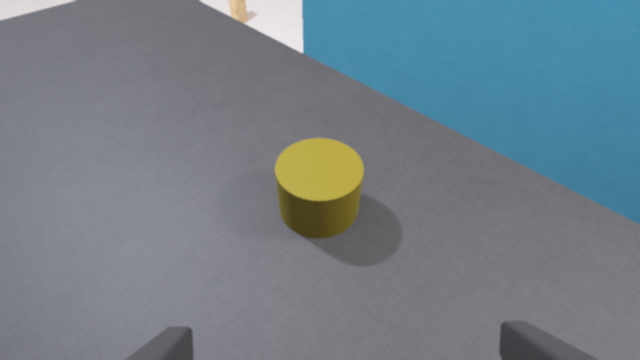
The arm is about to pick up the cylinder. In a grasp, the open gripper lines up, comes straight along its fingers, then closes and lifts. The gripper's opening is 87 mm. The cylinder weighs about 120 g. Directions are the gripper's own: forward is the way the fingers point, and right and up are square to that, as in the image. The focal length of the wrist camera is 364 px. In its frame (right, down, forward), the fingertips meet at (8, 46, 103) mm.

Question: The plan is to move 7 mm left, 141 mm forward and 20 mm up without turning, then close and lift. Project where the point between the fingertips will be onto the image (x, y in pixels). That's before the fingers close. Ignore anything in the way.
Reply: (315, 193)

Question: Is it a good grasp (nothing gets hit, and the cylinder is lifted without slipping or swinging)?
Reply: No.
